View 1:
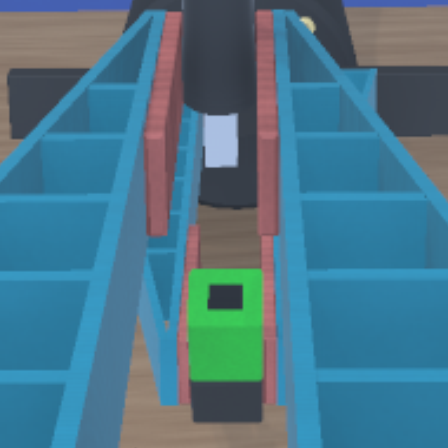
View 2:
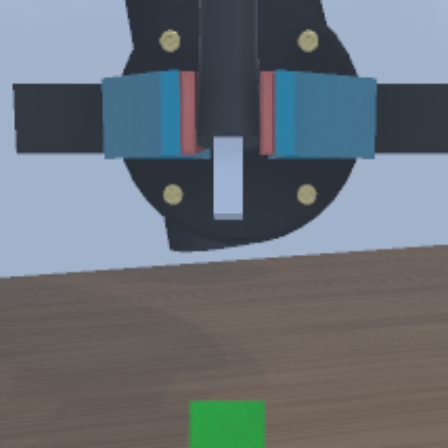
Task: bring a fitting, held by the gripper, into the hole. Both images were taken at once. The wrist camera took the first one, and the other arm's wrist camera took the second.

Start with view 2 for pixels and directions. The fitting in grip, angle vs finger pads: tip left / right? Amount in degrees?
0°
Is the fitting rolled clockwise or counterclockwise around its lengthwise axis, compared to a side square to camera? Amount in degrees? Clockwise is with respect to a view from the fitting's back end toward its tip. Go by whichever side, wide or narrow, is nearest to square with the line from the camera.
Hard to tell from this view: probably between 15° clockwise and 19° counterclockwise. I'd look again from closer, or from another side.
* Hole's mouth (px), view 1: (225, 296)
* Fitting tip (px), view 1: (221, 156)
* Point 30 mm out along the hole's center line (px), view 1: (221, 148)
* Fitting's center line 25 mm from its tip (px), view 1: (217, 10)
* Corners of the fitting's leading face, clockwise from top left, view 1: (206, 145), (237, 145), (237, 167), (205, 167)
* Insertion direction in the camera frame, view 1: [0.01, 0.82, 0.57]
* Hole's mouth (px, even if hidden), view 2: (228, 403)
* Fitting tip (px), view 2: (228, 216)
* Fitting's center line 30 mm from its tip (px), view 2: (228, 23)
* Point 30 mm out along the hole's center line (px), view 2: (228, 207)
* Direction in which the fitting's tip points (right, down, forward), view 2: [0.00, 1.00, -0.04]
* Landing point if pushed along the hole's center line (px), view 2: (228, 403)
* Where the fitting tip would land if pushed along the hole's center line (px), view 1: (225, 296)
